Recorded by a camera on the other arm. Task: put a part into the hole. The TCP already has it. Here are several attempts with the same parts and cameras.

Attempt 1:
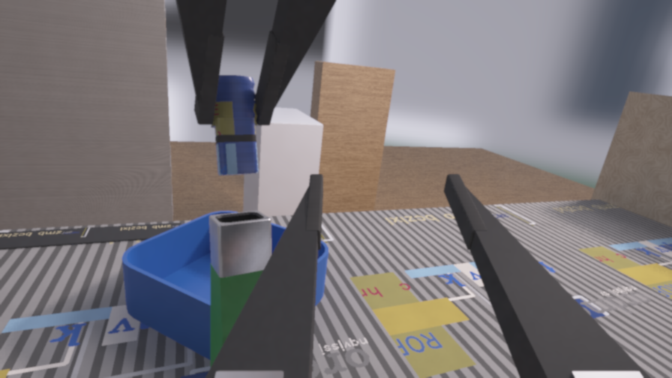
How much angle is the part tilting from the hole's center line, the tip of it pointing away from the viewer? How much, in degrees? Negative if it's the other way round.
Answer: -8.8
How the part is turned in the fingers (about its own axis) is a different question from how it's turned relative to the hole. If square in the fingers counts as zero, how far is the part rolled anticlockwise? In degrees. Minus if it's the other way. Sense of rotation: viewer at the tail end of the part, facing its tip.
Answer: -8.6
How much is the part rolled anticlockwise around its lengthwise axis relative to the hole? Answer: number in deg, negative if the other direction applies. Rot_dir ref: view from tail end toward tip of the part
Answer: -8.6
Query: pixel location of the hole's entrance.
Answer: [239, 217]
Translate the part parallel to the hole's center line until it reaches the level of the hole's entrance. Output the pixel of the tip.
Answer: [239, 217]
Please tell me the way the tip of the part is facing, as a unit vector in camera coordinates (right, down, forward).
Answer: [0.06, 1.00, 0.03]

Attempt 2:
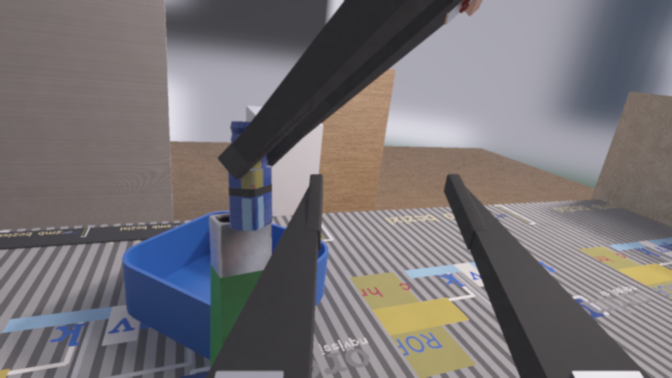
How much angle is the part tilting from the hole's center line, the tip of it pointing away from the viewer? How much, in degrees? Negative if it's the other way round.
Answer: 0.0
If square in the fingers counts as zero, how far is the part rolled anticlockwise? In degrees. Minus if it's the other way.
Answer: -5.9
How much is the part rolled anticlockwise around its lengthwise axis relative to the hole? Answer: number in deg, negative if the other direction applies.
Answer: 40.9
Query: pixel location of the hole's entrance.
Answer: [239, 217]
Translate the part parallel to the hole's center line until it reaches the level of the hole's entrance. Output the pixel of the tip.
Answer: [252, 225]
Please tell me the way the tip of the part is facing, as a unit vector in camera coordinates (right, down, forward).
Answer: [-0.01, 0.99, 0.17]

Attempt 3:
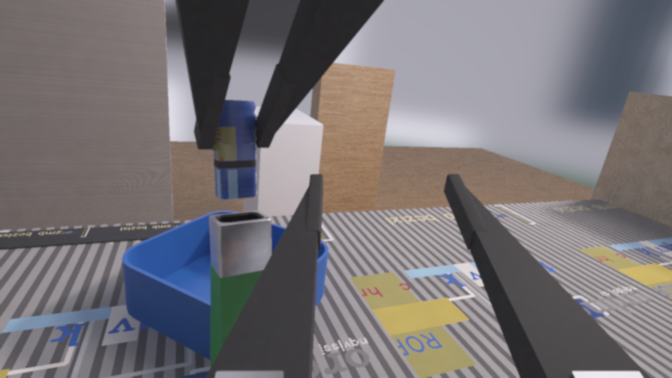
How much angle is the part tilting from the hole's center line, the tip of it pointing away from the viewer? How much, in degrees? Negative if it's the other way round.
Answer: 0.3
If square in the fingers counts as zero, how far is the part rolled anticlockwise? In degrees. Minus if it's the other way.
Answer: -1.2
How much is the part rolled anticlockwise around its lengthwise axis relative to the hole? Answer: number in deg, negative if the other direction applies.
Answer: 1.0
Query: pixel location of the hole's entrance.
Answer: [239, 217]
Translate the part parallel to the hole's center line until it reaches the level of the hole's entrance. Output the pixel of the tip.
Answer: [236, 215]
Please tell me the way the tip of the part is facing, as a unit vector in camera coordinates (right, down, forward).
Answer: [-0.02, 0.99, 0.17]

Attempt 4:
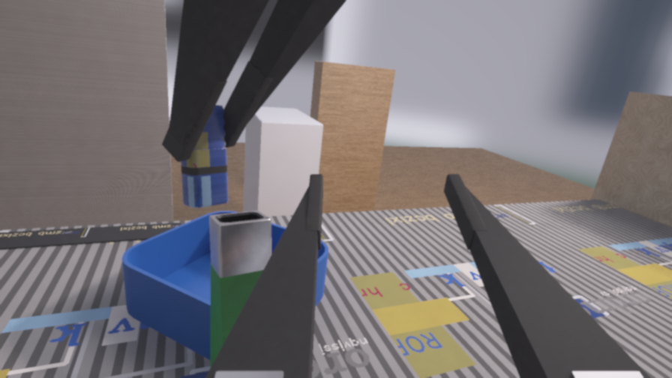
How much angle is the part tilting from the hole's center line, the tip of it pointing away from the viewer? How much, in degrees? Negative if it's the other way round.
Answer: 0.0
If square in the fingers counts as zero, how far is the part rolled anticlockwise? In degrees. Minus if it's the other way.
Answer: -13.1
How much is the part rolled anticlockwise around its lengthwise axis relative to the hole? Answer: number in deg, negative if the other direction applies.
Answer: 18.4
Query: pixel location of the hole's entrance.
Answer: [239, 217]
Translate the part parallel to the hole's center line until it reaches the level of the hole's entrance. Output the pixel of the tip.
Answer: [206, 218]
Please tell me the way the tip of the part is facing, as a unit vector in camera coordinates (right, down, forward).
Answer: [-0.01, 0.99, 0.17]

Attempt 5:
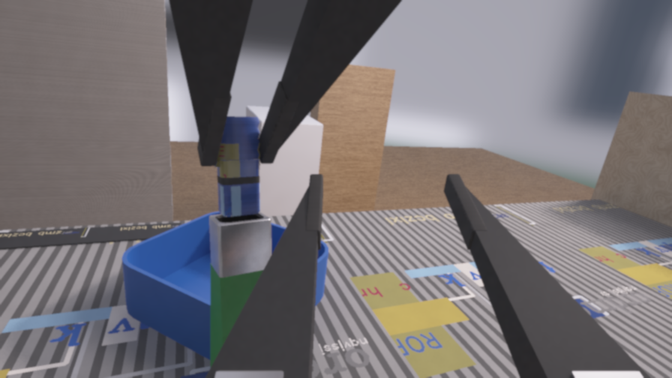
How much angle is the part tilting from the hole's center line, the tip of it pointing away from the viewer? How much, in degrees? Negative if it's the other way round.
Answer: 0.0
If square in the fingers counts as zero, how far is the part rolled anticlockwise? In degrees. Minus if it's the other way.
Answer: 0.0
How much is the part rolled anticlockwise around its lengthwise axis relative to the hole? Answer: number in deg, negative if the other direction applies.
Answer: 0.0
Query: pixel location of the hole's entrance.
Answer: [239, 217]
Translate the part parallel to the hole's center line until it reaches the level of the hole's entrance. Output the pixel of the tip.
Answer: [239, 217]
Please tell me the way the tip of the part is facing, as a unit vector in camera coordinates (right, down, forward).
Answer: [-0.01, 0.99, 0.17]

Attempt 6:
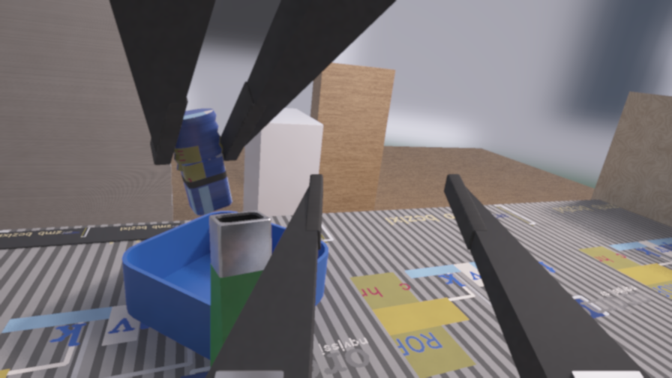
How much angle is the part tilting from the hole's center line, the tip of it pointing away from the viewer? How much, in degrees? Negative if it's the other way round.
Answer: 18.6
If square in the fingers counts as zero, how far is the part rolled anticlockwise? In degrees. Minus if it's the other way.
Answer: 1.7
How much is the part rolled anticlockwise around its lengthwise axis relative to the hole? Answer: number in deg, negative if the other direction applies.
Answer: 5.3
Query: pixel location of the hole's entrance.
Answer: [239, 217]
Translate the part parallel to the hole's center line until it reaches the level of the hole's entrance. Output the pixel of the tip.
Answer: [211, 216]
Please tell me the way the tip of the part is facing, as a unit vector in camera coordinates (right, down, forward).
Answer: [0.03, 0.87, 0.49]

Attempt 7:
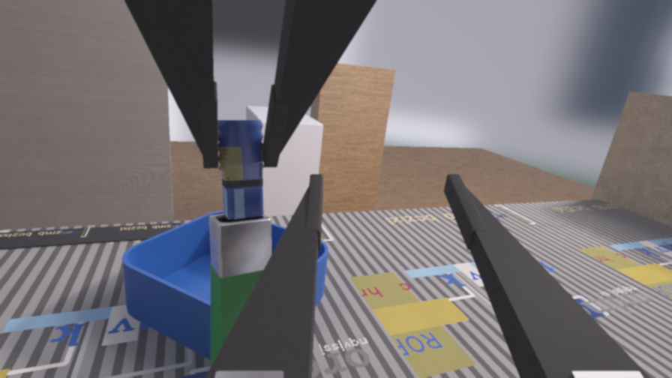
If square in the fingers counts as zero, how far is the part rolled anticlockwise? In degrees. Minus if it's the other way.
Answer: 7.2
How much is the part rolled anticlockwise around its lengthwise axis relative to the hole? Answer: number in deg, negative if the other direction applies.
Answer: -4.6
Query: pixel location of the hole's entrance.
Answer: [239, 217]
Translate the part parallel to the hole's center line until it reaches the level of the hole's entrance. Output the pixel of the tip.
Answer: [244, 216]
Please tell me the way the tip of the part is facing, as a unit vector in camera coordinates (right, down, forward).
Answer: [0.00, 0.99, 0.17]

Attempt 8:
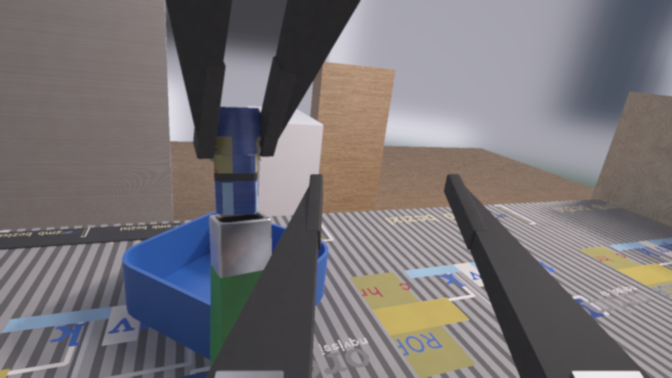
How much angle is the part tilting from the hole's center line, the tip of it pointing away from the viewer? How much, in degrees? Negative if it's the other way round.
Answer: 1.8
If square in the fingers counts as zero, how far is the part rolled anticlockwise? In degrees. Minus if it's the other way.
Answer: -20.2
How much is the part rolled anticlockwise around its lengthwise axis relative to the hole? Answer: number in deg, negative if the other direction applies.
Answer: -20.2
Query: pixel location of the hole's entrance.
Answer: [239, 217]
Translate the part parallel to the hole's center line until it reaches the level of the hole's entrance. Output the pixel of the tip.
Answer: [237, 224]
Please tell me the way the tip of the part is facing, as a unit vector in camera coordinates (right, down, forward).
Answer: [-0.03, 0.98, 0.19]
